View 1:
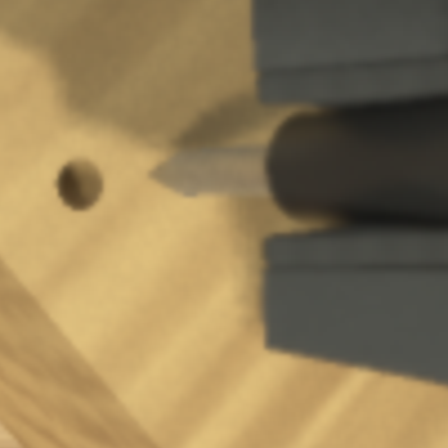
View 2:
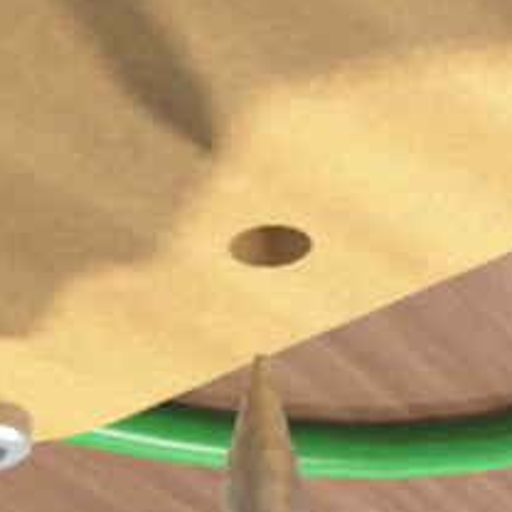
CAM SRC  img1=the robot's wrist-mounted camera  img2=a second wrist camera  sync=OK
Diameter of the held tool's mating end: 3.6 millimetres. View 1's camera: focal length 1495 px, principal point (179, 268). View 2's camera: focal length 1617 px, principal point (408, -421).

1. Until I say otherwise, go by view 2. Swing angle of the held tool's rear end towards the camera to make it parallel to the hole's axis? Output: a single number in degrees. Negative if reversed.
0

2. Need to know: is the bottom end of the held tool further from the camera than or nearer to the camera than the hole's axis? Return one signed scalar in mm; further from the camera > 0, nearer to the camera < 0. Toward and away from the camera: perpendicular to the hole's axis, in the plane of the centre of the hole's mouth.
-3

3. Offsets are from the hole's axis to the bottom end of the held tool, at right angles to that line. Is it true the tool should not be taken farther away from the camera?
No
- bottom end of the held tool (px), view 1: (150, 174)
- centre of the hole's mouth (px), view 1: (80, 184)
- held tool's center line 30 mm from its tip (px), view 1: (393, 164)
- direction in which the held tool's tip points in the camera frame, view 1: [-0.54, -0.03, 0.84]
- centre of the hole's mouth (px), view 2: (270, 246)
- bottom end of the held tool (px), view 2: (260, 355)
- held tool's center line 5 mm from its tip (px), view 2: (261, 463)
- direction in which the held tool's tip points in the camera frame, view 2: [-0.08, -0.64, 0.76]
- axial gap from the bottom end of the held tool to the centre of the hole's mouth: 7 mm
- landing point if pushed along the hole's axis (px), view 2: (259, 221)
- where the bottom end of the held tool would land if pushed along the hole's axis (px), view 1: (107, 176)
